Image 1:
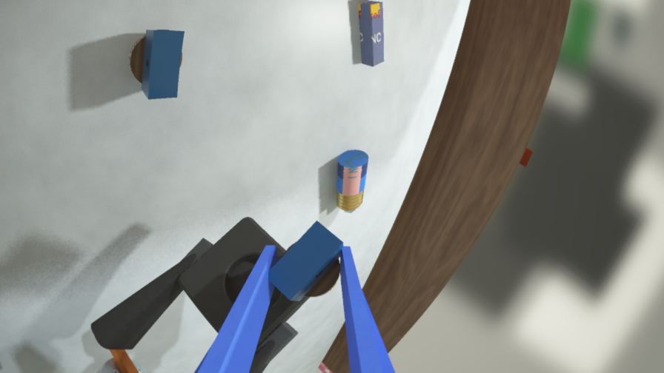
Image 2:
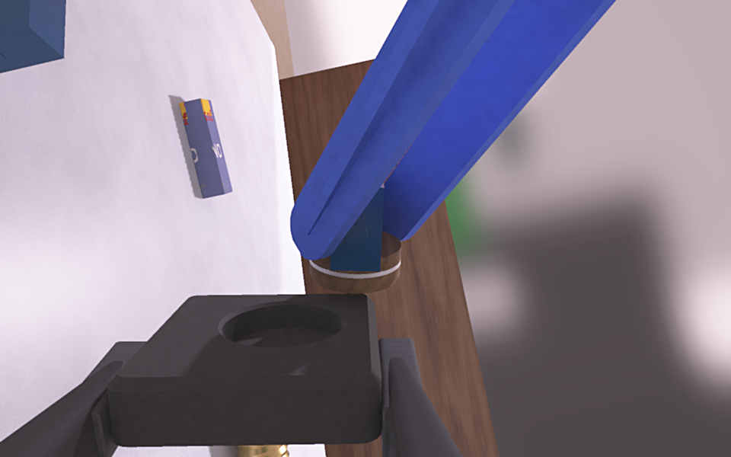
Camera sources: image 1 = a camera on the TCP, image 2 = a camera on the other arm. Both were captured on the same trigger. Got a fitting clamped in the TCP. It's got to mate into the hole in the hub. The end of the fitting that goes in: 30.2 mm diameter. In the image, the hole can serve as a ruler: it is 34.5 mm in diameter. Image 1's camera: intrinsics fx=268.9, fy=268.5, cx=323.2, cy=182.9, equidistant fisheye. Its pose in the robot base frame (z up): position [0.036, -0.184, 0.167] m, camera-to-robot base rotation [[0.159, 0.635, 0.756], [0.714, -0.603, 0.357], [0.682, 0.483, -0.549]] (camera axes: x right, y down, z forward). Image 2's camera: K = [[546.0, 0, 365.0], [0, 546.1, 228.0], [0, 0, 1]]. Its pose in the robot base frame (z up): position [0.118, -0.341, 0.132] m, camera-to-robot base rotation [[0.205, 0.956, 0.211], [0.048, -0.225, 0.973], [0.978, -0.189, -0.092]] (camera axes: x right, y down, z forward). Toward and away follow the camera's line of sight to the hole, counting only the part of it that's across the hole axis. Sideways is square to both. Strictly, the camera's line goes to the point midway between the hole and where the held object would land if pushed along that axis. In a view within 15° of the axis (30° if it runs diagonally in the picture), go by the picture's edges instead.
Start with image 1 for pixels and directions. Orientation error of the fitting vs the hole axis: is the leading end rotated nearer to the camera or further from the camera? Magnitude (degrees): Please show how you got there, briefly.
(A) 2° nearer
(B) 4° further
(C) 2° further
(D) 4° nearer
Leading end at [312, 269]
30 mm back along its center line: [305, 261]
If it were straight, that would be at [309, 252]
The difference has a component of 4.7 px nearer to the camera
At about 2.19 px/mm, that's 4.7 / 2.19 = 2.1 mm
Its tail end leans asin(2.1 / 30) = 4° that way, so its leading end points further from the camera
So: B
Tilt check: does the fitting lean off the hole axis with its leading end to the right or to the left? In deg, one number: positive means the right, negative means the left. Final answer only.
7
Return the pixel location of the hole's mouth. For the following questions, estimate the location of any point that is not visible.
[252, 282]
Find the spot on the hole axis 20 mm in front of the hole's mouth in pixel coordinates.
[243, 273]
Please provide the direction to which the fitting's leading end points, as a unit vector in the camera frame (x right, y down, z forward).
[0.06, 0.43, 0.90]
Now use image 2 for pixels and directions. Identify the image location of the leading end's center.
[354, 274]
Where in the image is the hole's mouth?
[283, 321]
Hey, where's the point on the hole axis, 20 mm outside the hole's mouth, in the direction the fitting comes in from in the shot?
[281, 253]
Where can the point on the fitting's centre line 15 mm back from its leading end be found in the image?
[355, 232]
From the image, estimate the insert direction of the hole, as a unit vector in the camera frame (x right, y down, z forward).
[0.01, 0.98, 0.20]
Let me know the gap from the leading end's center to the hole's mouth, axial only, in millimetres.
5.6 mm
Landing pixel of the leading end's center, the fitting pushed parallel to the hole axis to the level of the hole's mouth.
[354, 290]
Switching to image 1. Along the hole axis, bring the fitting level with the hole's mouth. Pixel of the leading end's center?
[312, 272]
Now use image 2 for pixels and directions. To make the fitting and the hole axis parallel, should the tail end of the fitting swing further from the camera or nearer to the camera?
Further
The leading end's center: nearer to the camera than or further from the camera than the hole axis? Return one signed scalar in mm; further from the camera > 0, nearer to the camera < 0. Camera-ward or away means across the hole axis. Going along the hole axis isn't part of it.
26.4
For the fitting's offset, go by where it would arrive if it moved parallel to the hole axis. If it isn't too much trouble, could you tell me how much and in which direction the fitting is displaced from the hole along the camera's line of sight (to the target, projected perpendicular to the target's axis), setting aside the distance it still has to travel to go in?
26.4 mm away from the camera
